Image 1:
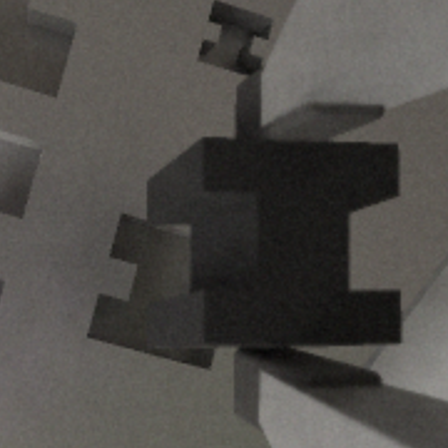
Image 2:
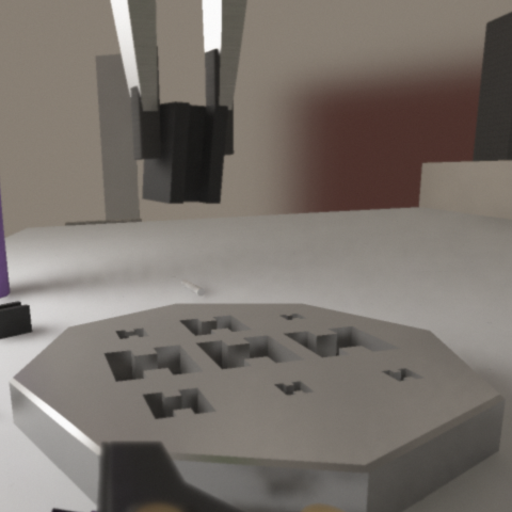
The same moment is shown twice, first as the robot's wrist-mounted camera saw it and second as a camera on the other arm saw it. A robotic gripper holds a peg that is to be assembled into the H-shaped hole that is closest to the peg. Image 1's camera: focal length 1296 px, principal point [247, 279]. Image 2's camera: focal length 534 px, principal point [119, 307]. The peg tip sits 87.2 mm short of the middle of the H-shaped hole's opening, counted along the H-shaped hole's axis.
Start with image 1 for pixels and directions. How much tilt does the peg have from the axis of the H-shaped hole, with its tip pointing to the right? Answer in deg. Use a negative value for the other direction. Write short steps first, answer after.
Tip at [228, 265]
30 mm back along its center line: [287, 246]
If it were straight, that would be at [271, 264]
The difference has a component of 15.8 px to the right
At about 8.26 px/mm, that's 15.8 / 8.26 = 1.9 mm
Its tail end leans asin(1.9 / 30) = 4° that way, so its tip points to the left
So: -4
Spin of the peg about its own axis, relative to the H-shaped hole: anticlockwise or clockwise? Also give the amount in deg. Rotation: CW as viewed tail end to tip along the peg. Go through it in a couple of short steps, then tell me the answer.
Across its tip, its midline runs from [228, 182] to [229, 347]
Matched to the H-shaped hole, that would run from [248, 186] to [208, 344]
So it's rolled about 15° anticlockwise
So: 15 degrees anticlockwise
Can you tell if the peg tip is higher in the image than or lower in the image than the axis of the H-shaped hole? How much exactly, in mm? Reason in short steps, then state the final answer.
Tip at [228, 265], H-shaped hole at [165, 292]
Gap along the axis ≈ 87.2 mm
Pushed straight in, it lands at [156, 265]
Its miss has a component of 26.8 px toward the top of the picture
Scale that way ≈ 4.82 px/mm
Offset = 26.8 / 4.82 = 5.6 mm
So: 5.6 mm higher
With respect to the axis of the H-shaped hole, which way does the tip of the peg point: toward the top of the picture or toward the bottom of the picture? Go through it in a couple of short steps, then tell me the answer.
Tip at [228, 265]
30 mm back along its center line: [287, 246]
If it were straight, that would be at [271, 264]
The difference has a component of 17.9 px toward the top of the picture
At about 8.45 px/mm, that's 17.9 / 8.45 = 2.1 mm
Its tail end leans asin(2.1 / 30) = 4° that way, so its tip points toward the bottom of the picture
So: Down
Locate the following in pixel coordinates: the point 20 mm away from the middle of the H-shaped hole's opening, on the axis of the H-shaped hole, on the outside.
[178, 294]
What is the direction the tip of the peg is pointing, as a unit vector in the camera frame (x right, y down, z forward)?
[-0.25, 0.06, 0.97]
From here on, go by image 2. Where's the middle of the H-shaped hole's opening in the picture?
[177, 402]
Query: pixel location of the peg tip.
[180, 201]
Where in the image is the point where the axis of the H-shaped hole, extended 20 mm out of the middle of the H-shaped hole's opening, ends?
[176, 359]
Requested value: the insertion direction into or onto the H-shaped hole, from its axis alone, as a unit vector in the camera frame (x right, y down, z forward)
[0.06, 0.97, 0.24]
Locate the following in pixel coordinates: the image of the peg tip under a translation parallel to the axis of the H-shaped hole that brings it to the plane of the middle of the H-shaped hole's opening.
[186, 398]
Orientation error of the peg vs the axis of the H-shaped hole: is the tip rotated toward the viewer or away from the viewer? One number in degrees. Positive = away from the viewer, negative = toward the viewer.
1
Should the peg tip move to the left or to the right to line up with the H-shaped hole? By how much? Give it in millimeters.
3.8 mm left
